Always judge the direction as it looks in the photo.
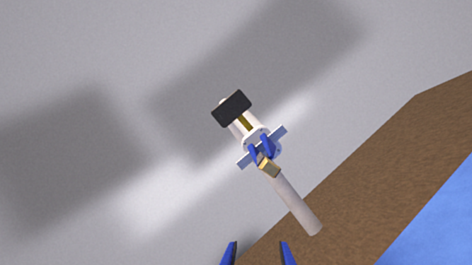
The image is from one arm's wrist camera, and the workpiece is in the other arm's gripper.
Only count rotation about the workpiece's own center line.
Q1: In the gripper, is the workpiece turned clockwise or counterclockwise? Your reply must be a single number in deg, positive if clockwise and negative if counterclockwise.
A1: -15
